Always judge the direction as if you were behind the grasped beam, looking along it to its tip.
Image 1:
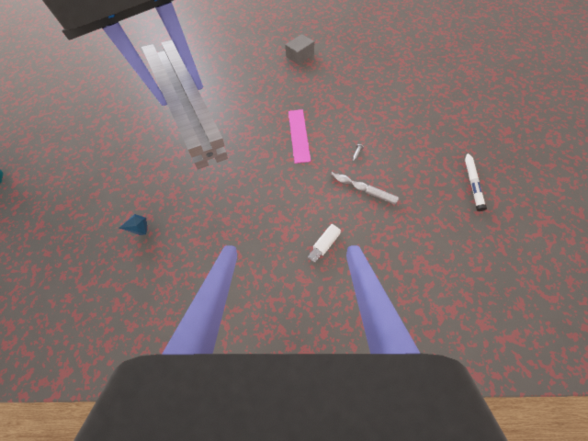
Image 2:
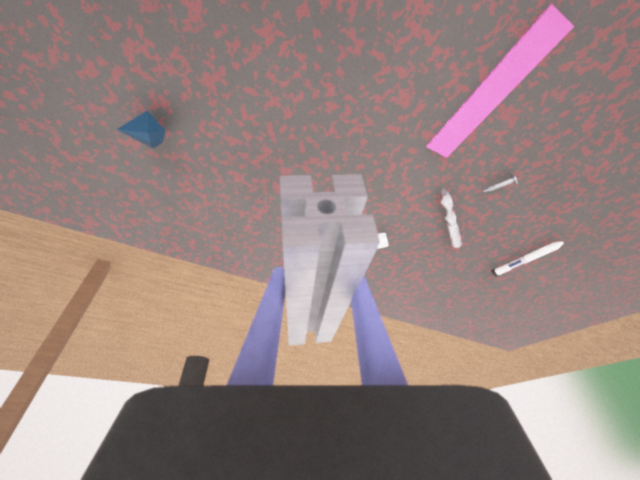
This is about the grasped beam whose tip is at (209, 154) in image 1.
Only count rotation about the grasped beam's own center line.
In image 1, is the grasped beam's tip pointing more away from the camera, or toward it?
toward

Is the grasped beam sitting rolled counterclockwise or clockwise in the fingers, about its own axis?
counterclockwise
